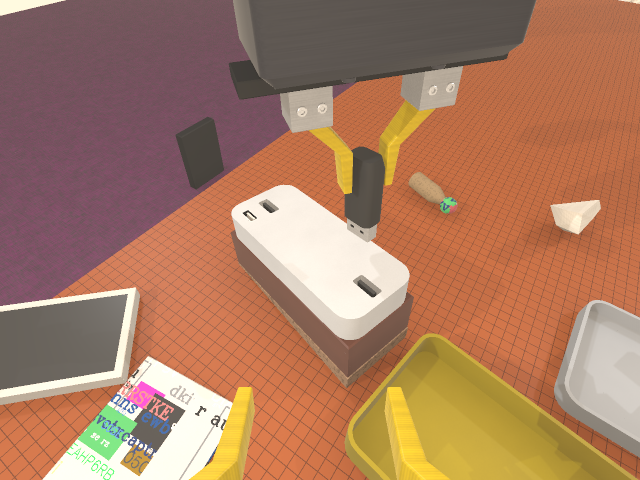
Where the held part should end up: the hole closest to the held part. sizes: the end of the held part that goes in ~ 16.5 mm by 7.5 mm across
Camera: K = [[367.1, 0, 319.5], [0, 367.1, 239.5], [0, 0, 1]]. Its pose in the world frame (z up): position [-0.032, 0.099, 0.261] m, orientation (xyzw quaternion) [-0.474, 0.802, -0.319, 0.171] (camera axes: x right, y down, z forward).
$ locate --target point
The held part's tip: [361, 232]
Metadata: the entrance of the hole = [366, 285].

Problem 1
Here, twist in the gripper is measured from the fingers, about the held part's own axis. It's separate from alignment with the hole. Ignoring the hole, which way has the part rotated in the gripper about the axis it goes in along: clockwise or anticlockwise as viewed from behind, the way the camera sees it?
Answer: anticlockwise
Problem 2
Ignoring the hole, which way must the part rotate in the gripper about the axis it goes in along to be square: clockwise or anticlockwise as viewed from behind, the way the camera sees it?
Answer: clockwise
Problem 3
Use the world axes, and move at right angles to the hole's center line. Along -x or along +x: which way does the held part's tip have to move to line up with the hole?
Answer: -x
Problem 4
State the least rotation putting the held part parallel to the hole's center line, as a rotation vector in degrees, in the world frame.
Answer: [0, 0, 0]
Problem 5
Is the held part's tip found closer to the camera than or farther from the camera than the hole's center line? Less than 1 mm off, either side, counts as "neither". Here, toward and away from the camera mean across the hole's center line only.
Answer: Farther
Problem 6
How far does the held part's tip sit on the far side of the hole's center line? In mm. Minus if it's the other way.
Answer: 16
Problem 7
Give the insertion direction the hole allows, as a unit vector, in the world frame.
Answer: [-0.10, -0.02, -1.00]
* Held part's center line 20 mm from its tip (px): [362, 204]
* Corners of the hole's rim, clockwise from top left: [351, 281], [361, 274], [382, 290], [372, 298]
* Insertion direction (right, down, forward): [0.04, 0.73, 0.68]
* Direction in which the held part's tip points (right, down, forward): [0.04, 0.73, 0.68]
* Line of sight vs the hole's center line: 40 deg
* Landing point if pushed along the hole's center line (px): [359, 264]
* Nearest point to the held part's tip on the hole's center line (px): [369, 253]
